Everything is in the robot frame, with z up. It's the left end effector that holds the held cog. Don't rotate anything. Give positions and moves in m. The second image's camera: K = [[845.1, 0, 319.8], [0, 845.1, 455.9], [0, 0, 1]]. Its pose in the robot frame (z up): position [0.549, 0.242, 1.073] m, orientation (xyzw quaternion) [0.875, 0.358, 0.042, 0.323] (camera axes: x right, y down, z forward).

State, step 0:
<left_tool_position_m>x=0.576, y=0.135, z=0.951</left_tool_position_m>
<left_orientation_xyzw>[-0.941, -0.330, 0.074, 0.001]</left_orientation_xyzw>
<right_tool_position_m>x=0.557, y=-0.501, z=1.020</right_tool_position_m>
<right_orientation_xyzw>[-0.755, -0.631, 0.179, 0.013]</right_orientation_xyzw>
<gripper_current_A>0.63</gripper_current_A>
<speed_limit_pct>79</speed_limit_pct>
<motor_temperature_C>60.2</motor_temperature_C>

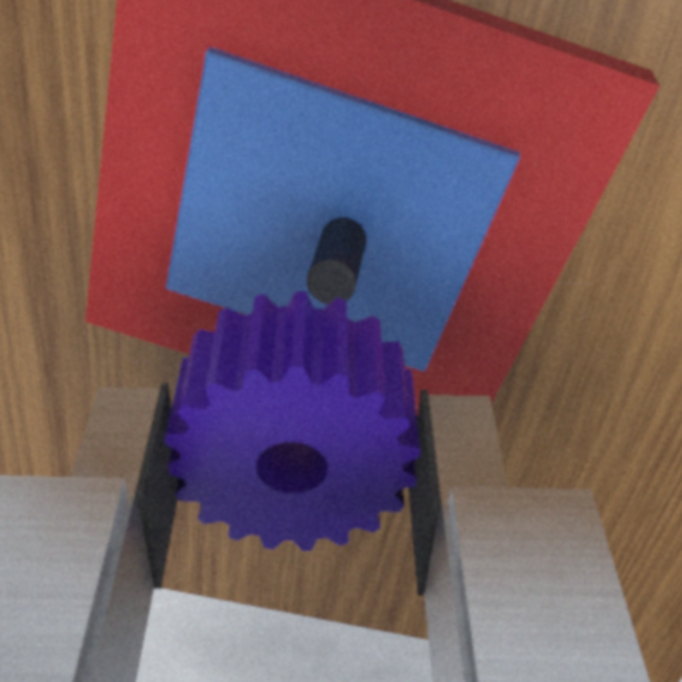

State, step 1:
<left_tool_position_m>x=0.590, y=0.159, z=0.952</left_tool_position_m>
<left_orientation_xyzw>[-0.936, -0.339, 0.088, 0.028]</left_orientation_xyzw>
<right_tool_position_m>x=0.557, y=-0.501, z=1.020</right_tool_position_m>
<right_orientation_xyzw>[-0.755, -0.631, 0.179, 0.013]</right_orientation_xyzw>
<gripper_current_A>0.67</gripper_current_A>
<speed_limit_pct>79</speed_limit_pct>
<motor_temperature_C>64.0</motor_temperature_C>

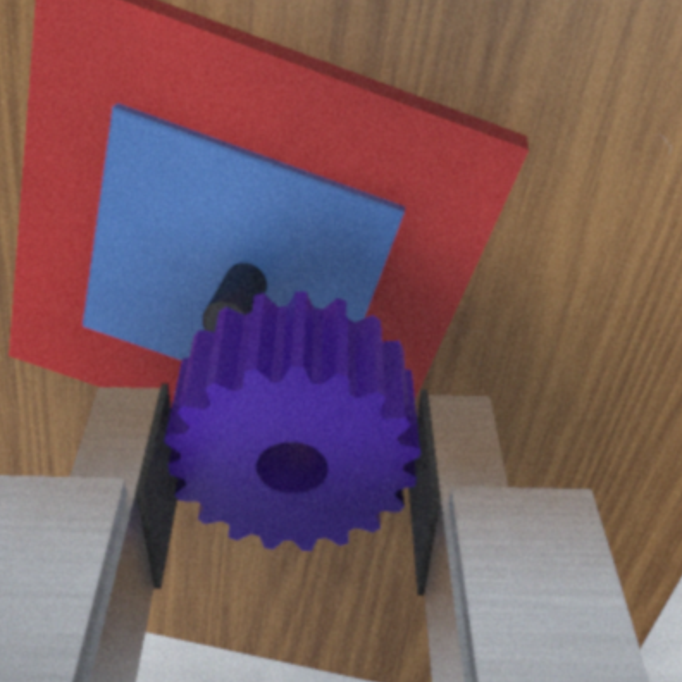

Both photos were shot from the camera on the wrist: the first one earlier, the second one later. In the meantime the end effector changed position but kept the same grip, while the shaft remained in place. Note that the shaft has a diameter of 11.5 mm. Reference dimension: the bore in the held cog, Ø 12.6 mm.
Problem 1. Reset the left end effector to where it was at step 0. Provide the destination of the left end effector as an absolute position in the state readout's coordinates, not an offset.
x=0.576, y=0.135, z=0.951
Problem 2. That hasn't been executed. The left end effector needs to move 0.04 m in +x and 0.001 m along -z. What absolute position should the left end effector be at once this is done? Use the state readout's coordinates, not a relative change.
x=0.630, y=0.159, z=0.951
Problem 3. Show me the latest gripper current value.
0.67 A
